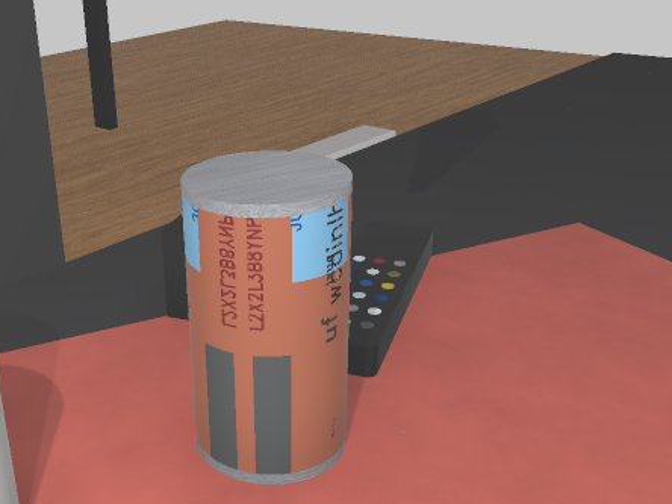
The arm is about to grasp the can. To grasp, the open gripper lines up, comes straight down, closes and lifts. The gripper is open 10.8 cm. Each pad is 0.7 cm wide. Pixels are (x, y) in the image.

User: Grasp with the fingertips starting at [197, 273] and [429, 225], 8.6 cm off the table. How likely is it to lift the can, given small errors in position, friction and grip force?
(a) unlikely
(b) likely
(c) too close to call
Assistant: a
